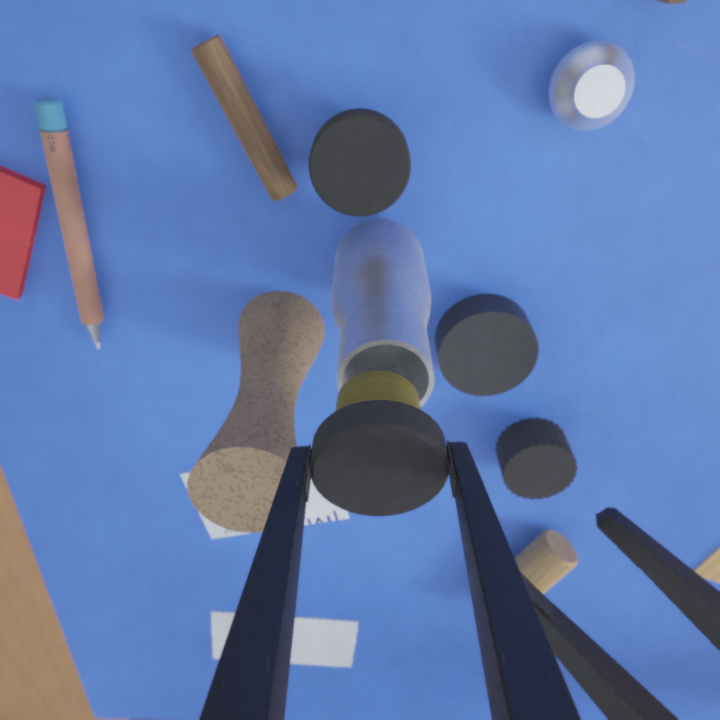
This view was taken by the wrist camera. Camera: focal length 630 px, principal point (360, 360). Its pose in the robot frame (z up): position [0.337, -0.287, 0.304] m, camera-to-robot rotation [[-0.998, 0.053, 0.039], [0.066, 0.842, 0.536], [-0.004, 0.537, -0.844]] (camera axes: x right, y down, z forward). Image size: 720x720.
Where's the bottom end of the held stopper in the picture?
(377, 402)
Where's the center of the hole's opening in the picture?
(385, 381)
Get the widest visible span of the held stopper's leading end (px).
82 px
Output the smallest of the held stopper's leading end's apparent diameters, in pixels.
60 px
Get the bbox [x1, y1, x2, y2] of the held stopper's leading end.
[336, 371, 418, 430]
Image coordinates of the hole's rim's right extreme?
(429, 379)
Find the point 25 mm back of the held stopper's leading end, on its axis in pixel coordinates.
(379, 463)
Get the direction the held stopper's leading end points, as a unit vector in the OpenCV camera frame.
[0.01, -0.63, 0.77]
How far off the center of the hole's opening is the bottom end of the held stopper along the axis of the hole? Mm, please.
10.3 mm
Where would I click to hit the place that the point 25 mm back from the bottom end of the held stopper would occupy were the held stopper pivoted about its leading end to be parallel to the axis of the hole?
(379, 455)
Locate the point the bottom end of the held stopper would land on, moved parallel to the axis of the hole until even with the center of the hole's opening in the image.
(377, 383)
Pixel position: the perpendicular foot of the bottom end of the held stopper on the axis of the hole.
(386, 400)
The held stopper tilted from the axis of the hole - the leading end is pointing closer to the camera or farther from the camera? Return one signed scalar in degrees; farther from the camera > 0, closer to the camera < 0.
-6.8
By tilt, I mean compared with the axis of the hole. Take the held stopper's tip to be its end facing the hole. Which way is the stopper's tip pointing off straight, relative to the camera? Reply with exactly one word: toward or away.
toward
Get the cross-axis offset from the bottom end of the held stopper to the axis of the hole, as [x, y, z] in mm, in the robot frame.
[-2.8, -0.5, 0.0]
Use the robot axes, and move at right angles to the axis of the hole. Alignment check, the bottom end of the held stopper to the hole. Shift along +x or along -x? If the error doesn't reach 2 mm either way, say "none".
-x
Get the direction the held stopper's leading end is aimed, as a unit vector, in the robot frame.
[-0.01, -0.12, -0.99]
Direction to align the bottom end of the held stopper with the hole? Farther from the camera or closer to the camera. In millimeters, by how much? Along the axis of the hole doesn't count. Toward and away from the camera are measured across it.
Closer, 0.6 mm
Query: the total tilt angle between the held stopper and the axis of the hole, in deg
6.8°
